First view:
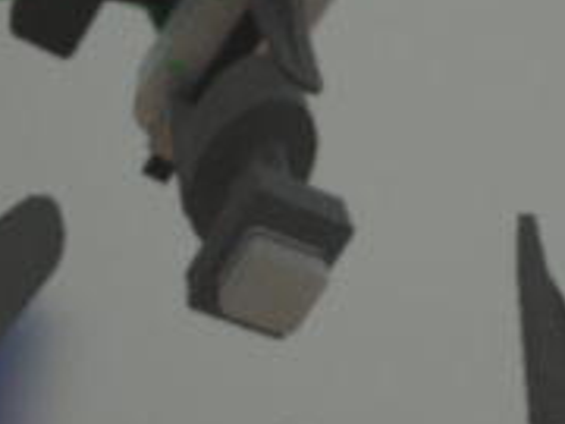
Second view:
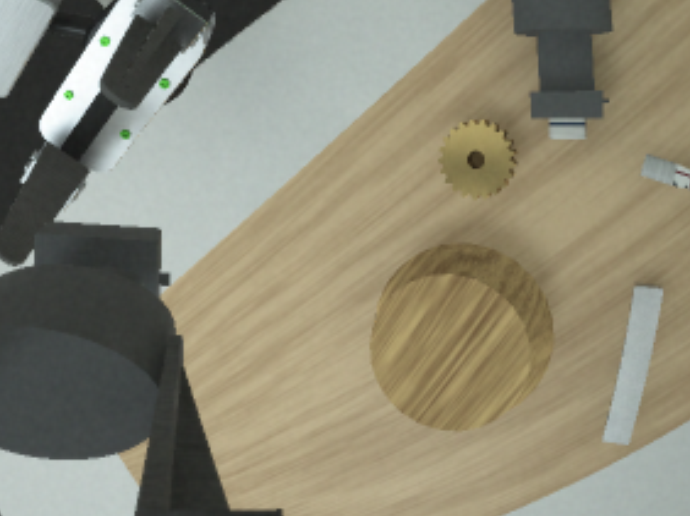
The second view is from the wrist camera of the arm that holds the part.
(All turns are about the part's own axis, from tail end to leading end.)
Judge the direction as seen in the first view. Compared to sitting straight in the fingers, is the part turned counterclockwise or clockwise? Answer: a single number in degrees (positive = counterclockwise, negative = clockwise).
3
